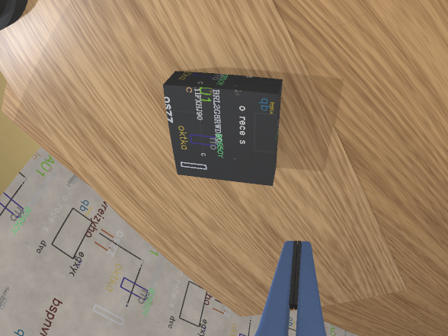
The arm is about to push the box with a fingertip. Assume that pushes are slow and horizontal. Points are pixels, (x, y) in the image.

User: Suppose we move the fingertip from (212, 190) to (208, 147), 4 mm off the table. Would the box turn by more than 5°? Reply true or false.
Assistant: true
